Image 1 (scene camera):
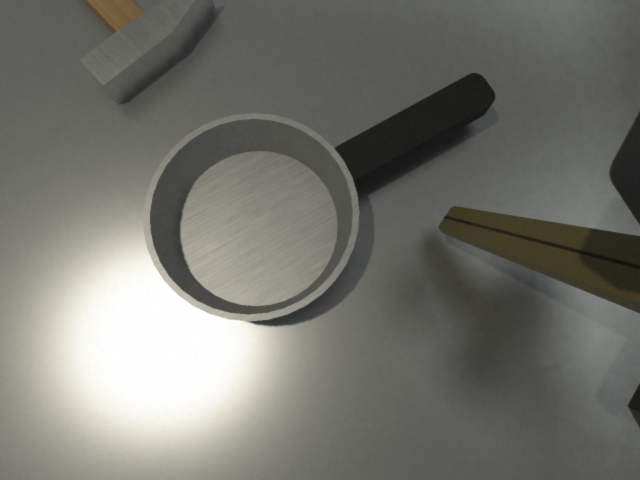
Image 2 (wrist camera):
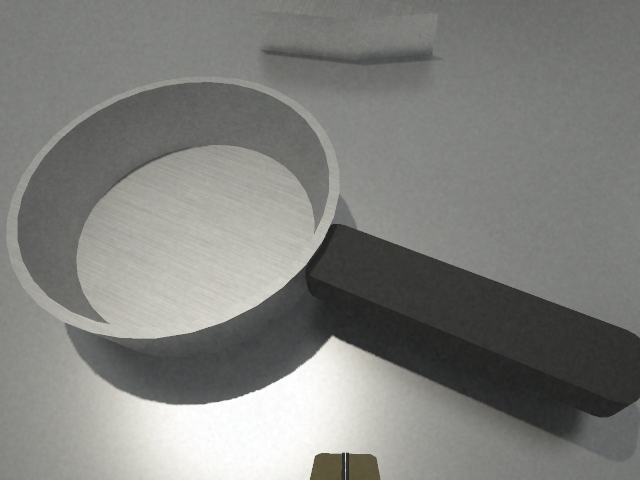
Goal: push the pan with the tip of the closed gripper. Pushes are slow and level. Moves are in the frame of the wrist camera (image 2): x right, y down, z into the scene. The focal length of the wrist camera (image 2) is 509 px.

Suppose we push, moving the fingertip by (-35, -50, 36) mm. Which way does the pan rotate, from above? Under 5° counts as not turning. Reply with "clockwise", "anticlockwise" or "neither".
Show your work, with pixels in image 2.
The push goes from (345, 459) to (233, 259).
In image 2, it goes mostly up.
The center of mass is at (212, 228). Projected to the push's height, it's at (203, 207).
The push's line passes through the center of mass.
Pushing up, through the center of mass, slides it with almost no turn.
Answer: neither

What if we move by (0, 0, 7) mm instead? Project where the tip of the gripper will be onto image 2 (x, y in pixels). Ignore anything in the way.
(344, 448)

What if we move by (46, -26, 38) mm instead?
(479, 333)

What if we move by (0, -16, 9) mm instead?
(343, 386)
